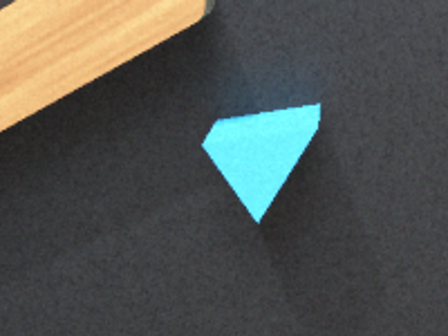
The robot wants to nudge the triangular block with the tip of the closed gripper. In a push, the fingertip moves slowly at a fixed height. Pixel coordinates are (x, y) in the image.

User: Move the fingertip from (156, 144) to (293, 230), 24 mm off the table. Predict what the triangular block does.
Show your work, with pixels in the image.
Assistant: In the image, it goes mostly right.
The center of mass is at (263, 152). Projected to the push's height, it's at (262, 156).
The push's line passes below the center of mass.
Pushing right, below the center of mass, turns it counterclockwise.
Answer: It slides, and turns counterclockwise by about 20° (seen from above).
